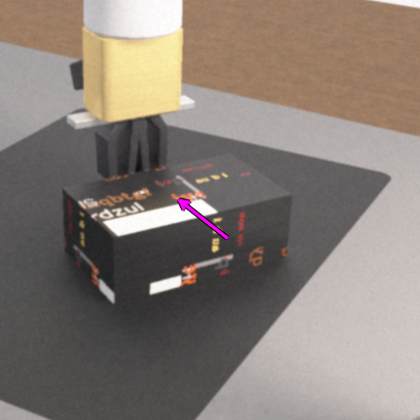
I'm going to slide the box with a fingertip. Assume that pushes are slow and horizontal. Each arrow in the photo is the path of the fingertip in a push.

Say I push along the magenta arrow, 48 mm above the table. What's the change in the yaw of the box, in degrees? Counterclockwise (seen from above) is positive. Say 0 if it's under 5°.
0
